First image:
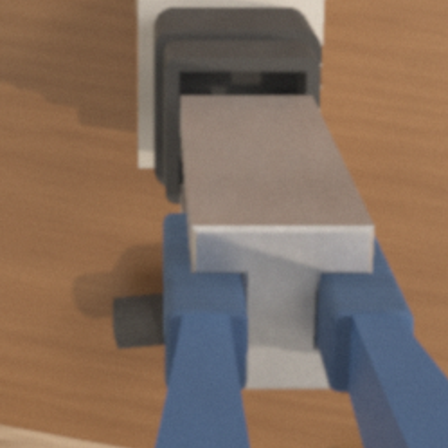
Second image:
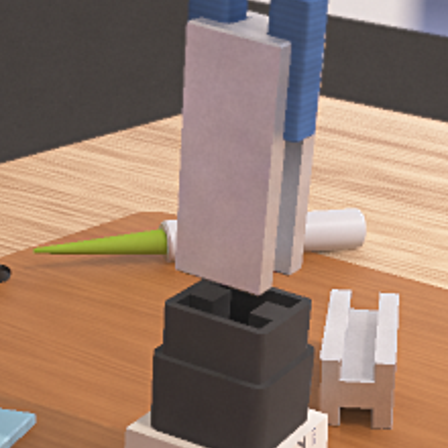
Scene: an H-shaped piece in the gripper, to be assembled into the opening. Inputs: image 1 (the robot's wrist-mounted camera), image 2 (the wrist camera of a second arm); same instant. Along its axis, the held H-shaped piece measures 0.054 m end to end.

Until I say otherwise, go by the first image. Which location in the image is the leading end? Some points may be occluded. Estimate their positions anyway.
(245,157)
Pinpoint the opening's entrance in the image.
(241,132)
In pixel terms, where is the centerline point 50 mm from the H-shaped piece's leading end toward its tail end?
(276,294)
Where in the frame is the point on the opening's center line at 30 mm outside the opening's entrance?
(257,197)
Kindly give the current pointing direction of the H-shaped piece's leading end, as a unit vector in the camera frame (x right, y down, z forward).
[0.00, -0.27, 0.96]
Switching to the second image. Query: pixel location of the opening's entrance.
(240,301)
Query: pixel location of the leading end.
(239,270)
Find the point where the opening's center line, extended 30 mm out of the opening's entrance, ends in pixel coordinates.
(250,176)
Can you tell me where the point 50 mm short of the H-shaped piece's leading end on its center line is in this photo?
(256,47)
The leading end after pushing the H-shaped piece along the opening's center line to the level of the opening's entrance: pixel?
(236,303)
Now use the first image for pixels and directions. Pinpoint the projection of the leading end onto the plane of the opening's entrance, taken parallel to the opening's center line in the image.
(241,141)
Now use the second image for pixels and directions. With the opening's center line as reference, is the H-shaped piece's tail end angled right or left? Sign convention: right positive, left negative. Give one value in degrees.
0.0
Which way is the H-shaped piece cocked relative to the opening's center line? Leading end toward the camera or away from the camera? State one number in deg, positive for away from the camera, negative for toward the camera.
0.0
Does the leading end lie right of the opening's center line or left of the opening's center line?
left
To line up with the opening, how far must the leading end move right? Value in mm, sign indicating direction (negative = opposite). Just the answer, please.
1
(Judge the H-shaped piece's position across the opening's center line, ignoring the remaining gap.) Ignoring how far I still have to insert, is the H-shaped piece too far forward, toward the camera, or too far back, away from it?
It's too far forward.
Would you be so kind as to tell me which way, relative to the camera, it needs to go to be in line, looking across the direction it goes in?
Away from the camera
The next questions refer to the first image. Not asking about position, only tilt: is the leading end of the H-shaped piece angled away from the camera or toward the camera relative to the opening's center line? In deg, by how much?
0.0°
